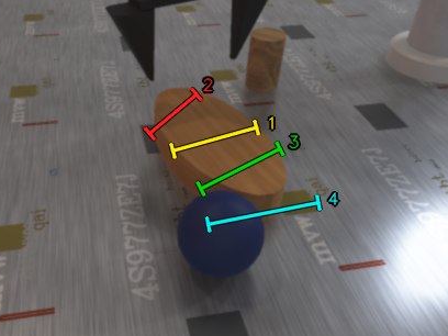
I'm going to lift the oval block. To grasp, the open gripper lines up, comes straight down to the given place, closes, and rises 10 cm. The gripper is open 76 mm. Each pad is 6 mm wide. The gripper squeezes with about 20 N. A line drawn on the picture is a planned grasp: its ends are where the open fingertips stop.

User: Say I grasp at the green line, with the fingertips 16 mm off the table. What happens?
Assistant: It's held firmly, and lifts cleanly.
